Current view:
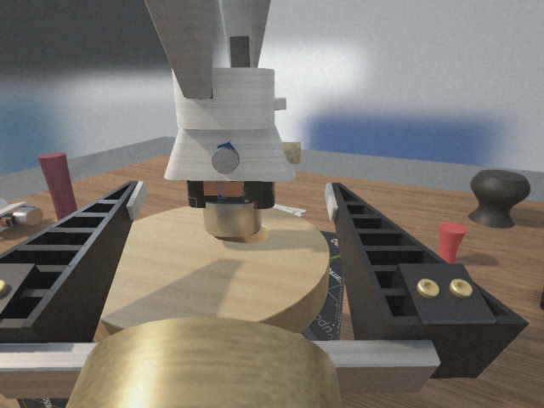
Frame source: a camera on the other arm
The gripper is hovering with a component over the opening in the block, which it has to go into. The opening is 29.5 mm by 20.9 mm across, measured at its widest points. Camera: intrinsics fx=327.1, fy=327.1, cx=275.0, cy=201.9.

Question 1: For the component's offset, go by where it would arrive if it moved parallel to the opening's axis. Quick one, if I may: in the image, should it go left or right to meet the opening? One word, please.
right

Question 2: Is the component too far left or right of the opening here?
left

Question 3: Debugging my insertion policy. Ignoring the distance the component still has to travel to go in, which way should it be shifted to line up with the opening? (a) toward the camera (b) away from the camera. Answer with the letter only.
b

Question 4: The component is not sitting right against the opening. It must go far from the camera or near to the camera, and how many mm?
Far from the camera, by 9.8 mm.

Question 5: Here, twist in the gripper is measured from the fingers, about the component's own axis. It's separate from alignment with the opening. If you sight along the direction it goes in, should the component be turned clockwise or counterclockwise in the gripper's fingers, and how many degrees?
Clockwise, 14 degrees

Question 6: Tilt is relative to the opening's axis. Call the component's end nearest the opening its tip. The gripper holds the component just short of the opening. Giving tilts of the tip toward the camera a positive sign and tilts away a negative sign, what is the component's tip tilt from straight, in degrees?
+2°

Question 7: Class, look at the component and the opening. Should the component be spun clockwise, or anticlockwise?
clockwise
